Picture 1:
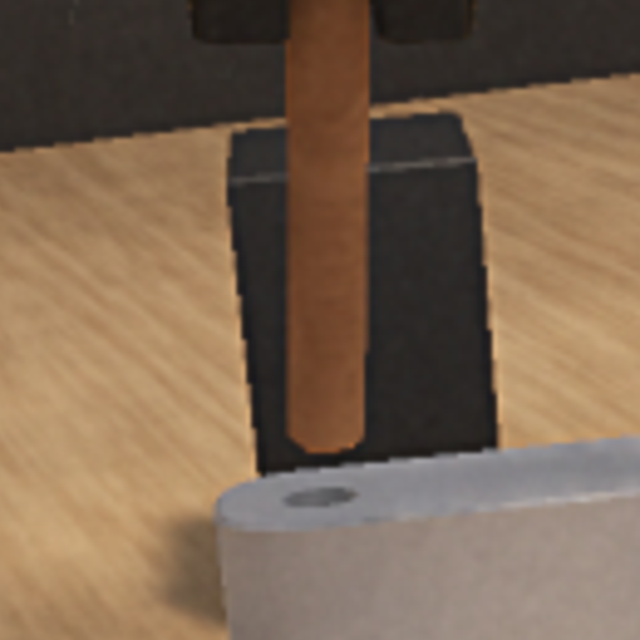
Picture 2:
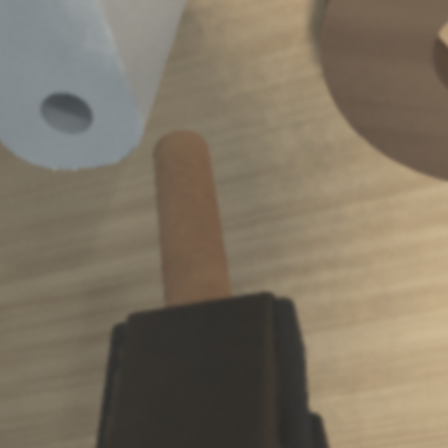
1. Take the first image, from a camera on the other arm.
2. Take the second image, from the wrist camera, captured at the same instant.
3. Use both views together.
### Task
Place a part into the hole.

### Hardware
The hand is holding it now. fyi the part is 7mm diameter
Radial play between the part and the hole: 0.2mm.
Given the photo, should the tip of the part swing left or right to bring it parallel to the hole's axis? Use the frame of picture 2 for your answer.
Right
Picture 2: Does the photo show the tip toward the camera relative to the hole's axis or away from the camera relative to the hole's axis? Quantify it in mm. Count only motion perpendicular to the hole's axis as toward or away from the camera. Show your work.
Picture 2: tip at [180, 150], hole at [66, 113]
Picture 1: tip at [326, 438], hole at [319, 497]
Let g be the gap along the axis, d the offset away from picture 2's camera, and s the offset to the right in picture 2
s ≈ 15.4 mm
In picture 2 it looks -1.0 mm out along the axis: 0.69 g + 0.72 d - 0.05 s = -1.0
In picture 1 it looks 5.2 mm out along the axis: 0.97 g + 0.12 d - 0.21 s = 5.2
Solving: g = 9.9 mm, d = -9.8 mm
So: Toward, 9.8 mm
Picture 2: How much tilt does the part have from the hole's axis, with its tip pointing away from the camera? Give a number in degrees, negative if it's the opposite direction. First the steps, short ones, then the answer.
Tip at [180, 150]
20 mm back along its center line: [193, 254]
If it were straight, that would be at [146, 274]
The difference has a component of 27.0 px toward the camera
At about 6.26 px/mm, that's 27.0 / 6.26 = 4.3 mm
Its tail end leans asin(4.3 / 20) = 12° that way, so its tip points away from the camera
So: +12
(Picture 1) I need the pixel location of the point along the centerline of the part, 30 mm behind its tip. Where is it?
[327, 126]
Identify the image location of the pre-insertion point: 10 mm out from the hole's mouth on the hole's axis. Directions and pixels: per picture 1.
[308, 396]
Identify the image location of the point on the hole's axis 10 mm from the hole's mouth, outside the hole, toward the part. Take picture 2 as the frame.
[45, 164]
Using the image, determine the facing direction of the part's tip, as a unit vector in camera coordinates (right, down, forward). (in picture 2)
[-0.13, -0.42, 0.90]
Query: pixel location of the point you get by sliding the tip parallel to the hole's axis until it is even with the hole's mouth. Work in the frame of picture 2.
[195, 98]
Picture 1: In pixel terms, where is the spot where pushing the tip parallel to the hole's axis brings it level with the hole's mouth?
[337, 545]
